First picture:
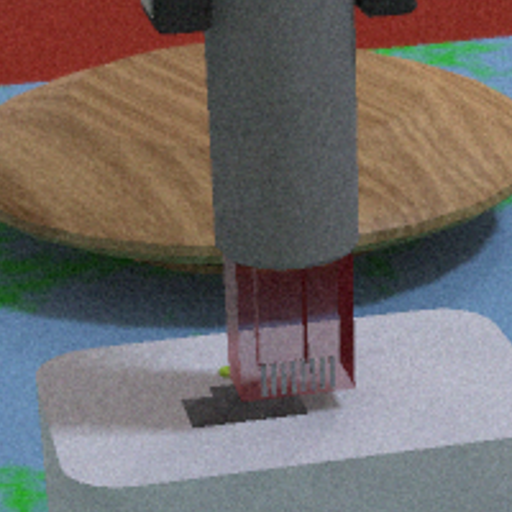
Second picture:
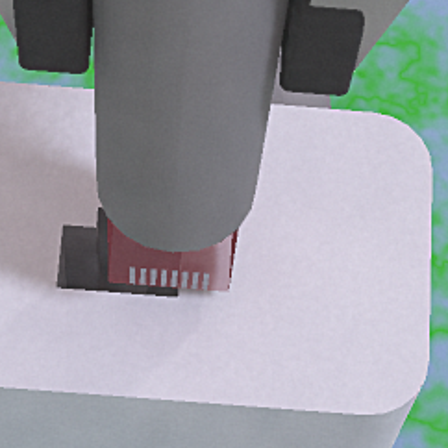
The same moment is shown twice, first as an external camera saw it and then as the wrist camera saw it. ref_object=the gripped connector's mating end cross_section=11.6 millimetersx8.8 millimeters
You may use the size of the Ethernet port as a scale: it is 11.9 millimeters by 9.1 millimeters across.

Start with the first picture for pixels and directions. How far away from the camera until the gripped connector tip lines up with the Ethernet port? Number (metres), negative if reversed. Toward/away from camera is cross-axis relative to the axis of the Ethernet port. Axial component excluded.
-0.001

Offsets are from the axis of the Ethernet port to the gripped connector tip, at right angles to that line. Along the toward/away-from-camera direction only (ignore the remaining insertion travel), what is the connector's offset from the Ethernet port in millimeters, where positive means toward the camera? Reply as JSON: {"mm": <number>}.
{"mm": -1}

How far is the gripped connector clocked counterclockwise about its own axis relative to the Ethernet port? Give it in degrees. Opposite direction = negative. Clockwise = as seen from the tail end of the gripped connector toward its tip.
0.0

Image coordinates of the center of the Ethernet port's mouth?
(244, 406)

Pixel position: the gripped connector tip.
(291, 383)

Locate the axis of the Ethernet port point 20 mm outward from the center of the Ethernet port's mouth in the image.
(235, 220)

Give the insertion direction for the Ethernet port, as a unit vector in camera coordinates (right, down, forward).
[0.02, 0.89, 0.46]

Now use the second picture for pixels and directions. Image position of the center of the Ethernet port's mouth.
(120, 260)

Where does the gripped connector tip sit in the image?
(170, 257)

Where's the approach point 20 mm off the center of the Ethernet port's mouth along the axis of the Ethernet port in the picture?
(120, 158)

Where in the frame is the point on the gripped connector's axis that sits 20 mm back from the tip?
(178, 153)

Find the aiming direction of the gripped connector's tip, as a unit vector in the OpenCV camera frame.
[-0.06, 0.33, 0.94]

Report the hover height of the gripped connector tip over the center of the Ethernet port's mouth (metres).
0.002

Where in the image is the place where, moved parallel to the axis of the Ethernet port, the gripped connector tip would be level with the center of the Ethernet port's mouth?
(170, 266)

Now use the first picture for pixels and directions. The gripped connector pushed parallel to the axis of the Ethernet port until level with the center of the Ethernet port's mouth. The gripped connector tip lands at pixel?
(292, 401)

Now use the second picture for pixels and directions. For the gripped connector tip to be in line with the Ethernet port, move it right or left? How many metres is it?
0.005 m left

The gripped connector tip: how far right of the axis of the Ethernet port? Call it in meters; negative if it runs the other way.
0.005
